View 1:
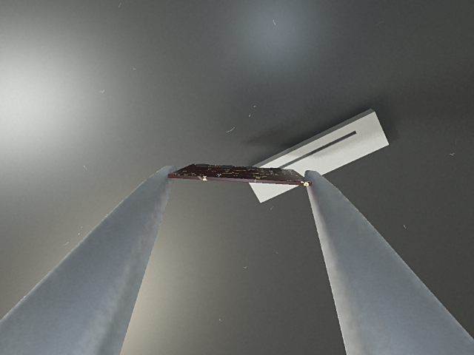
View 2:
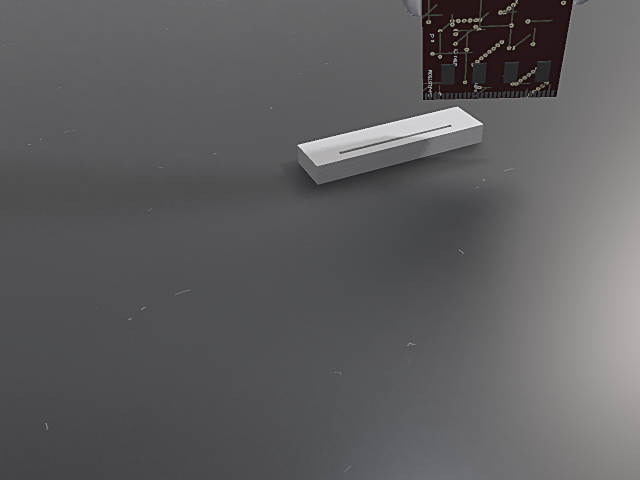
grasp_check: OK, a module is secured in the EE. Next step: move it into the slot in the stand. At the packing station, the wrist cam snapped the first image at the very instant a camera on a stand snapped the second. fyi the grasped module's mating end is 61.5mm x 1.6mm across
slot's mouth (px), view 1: (310, 153)
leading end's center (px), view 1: (242, 167)
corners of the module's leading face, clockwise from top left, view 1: (194, 163), (291, 169), (291, 171), (194, 166)
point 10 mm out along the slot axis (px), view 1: (312, 158)
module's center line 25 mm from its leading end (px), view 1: (241, 171)
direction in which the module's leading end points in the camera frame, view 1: [0.04, -0.10, 0.99]
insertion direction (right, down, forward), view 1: [0.10, -0.37, 0.92]
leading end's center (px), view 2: (488, 97)
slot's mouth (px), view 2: (396, 138)
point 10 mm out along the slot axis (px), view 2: (397, 120)
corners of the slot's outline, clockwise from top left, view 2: (339, 151), (448, 124), (450, 126), (341, 153)
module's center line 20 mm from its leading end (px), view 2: (491, 63)
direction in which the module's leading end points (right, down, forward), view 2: [0.12, 0.62, 0.77]
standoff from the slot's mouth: 19.9 mm
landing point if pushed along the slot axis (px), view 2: (484, 135)
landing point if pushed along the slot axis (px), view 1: (245, 157)

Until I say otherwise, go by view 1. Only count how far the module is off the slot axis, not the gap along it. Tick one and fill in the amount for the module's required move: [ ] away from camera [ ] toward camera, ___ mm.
Toward camera, 1.7 mm

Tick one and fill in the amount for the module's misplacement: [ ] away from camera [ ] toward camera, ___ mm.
Away from camera, 1.7 mm

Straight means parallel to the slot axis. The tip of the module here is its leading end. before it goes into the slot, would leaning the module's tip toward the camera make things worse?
no

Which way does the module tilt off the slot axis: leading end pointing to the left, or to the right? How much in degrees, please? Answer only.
4 degrees left

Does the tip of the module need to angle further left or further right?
Further right

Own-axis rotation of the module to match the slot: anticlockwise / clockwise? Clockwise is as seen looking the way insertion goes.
anticlockwise

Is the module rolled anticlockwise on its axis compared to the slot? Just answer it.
no
